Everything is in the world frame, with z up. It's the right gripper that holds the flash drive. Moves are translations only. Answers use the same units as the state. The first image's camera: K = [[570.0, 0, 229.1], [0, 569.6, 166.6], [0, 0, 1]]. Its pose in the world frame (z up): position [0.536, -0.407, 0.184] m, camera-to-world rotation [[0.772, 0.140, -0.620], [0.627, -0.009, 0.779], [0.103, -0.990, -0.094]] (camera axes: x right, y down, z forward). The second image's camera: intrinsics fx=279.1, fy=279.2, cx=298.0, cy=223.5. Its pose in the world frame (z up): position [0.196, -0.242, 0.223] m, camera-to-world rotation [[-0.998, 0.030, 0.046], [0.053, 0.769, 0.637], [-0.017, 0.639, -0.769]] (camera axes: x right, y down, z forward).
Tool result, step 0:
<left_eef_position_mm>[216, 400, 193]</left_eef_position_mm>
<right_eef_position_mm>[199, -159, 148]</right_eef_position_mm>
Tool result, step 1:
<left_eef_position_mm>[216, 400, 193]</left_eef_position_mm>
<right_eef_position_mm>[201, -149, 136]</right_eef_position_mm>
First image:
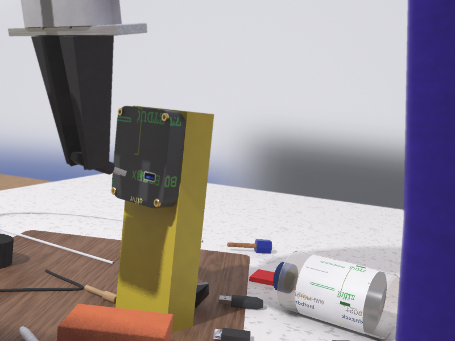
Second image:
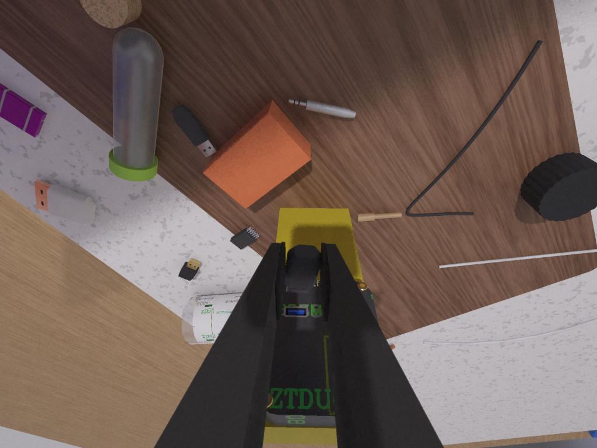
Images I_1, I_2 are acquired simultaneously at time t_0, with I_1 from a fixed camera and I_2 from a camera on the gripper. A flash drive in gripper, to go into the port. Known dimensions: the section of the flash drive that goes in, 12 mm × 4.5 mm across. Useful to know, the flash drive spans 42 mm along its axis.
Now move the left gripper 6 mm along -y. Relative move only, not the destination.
[0, -6, 0]
